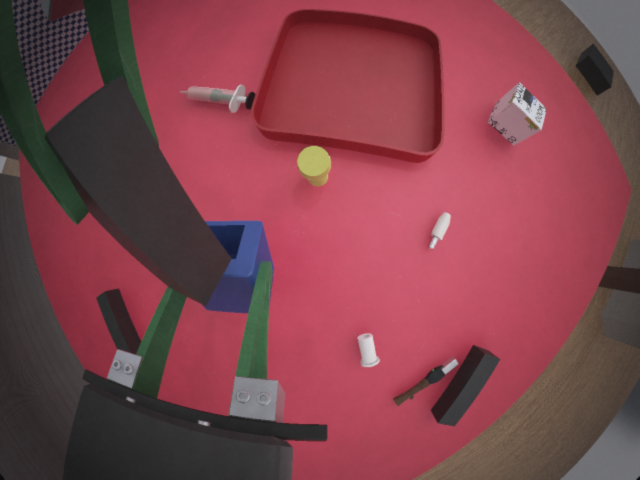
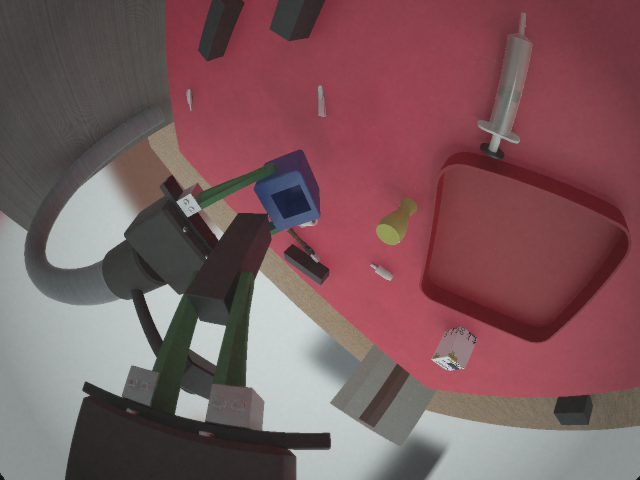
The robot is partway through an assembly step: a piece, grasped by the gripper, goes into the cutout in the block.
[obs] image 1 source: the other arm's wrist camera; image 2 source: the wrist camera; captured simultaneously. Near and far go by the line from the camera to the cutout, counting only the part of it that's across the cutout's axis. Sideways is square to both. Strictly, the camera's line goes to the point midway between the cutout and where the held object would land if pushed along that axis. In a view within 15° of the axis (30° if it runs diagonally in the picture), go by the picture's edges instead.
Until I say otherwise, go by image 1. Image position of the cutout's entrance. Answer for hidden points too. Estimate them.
[220, 240]
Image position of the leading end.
[200, 274]
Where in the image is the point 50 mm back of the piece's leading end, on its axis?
[130, 196]
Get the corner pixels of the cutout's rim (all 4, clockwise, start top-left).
[208, 225], [245, 225], [236, 258], [195, 257]
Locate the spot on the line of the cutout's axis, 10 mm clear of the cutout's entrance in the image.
[215, 228]
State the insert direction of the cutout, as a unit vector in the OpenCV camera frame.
[0.01, 0.67, 0.74]
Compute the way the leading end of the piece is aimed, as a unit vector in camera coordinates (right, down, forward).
[0.11, 0.60, 0.79]
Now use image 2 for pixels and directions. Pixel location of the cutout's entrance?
[291, 202]
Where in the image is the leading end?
[255, 226]
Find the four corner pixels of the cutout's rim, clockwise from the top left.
[270, 195], [299, 184], [311, 209], [283, 219]
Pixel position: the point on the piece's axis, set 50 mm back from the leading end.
[231, 270]
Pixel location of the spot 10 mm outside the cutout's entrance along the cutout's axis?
[290, 209]
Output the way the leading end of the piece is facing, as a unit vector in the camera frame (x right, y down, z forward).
[0.10, -0.57, 0.82]
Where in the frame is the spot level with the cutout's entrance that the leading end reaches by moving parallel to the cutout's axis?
[258, 216]
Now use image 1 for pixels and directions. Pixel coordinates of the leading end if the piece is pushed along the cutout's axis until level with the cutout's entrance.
[209, 288]
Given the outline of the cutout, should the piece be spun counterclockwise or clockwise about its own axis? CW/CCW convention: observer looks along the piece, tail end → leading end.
Counterclockwise
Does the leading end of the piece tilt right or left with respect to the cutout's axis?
Right
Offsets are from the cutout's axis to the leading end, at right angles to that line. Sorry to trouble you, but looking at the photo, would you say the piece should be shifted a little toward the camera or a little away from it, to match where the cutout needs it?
away
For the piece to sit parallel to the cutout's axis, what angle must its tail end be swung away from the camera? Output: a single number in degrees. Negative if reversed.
0
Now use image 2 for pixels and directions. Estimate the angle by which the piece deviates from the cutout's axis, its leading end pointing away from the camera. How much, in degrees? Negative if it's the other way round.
2
